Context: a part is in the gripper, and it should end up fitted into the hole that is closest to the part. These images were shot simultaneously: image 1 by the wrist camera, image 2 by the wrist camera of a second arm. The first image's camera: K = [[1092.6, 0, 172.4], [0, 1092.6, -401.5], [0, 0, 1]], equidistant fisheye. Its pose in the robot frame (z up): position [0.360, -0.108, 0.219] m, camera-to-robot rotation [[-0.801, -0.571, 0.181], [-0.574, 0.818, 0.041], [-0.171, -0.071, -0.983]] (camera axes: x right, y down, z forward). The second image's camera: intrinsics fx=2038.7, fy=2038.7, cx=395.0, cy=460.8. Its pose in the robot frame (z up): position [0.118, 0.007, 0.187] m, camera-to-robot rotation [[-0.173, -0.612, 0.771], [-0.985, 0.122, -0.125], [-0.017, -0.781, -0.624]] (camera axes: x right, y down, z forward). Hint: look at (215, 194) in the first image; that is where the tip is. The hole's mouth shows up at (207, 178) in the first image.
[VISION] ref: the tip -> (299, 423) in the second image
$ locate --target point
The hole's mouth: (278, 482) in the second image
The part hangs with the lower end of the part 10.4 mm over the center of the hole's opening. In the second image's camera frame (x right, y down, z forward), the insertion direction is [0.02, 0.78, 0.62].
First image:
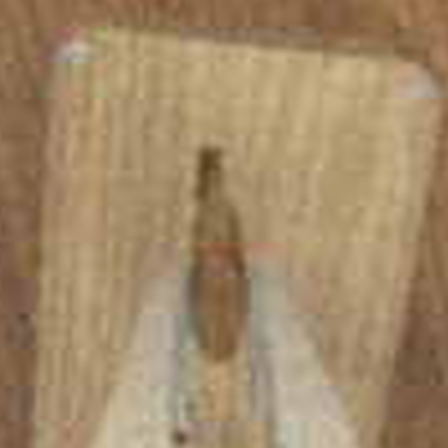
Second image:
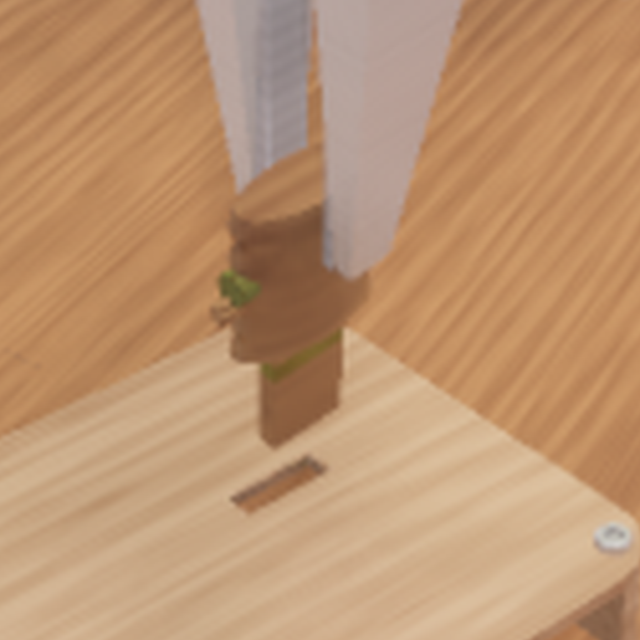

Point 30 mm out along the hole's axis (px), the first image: (182, 249)
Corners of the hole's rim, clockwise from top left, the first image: (199, 147), (221, 150), (215, 208), (193, 205)
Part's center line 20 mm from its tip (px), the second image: (302, 307)
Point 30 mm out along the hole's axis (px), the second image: (265, 292)
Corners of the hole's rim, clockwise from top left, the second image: (227, 496), (307, 453), (329, 469), (248, 513)
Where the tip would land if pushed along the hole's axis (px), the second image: (303, 486)
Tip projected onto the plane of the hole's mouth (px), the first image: (222, 171)
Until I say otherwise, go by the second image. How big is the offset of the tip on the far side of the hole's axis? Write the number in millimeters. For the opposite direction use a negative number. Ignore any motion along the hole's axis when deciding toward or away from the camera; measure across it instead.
-1.1
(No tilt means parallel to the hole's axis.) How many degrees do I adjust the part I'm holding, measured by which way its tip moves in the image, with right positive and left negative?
3°
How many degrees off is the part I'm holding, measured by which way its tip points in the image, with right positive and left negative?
-3°
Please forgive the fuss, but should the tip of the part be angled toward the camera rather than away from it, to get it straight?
Yes
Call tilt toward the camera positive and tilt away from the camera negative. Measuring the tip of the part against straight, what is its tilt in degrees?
-9°
